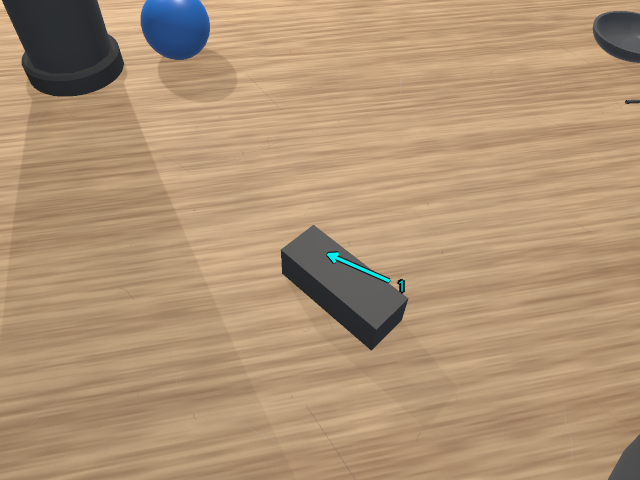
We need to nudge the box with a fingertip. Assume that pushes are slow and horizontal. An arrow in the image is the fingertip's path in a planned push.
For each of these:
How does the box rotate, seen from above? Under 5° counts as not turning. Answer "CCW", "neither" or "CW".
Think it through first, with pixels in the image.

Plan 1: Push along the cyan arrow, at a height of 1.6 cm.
Center of mass: (341, 285)
Path: (388, 280) to (328, 254)
Looking along the push, its line passes 1.7 cm right of the center of mass.
Pushing on the right turns it counterclockwise.
Answer: CCW
